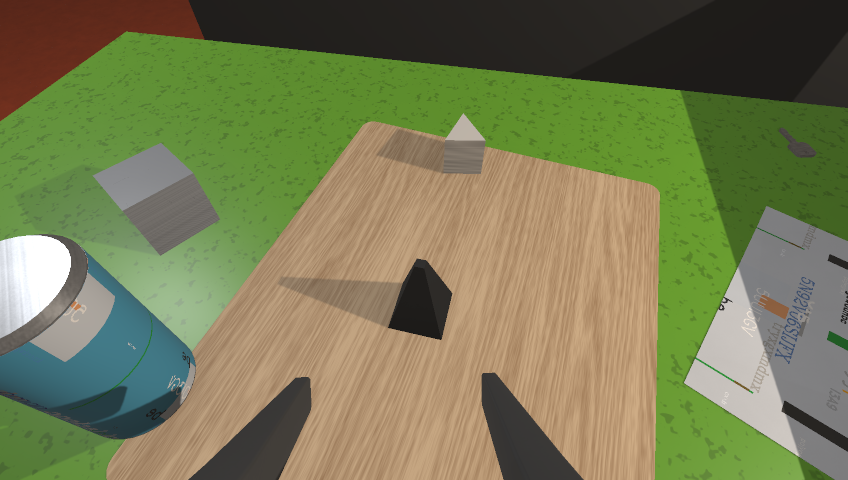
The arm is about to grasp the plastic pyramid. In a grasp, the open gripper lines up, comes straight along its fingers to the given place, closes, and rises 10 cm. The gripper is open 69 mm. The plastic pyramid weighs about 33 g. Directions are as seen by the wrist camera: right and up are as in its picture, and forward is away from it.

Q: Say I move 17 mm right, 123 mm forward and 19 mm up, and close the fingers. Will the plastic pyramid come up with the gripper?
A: Yes
